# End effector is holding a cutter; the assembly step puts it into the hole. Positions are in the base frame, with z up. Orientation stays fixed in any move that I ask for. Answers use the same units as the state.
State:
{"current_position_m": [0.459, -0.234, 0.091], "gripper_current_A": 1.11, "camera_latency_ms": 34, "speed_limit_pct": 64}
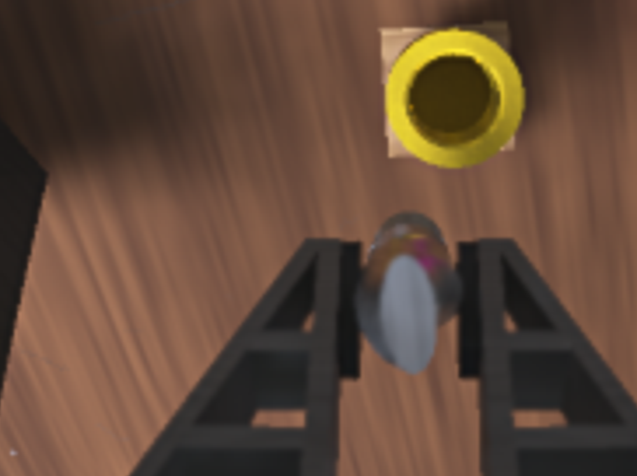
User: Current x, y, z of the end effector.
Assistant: [0.459, -0.234, 0.091]

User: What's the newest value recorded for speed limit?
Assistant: 64%
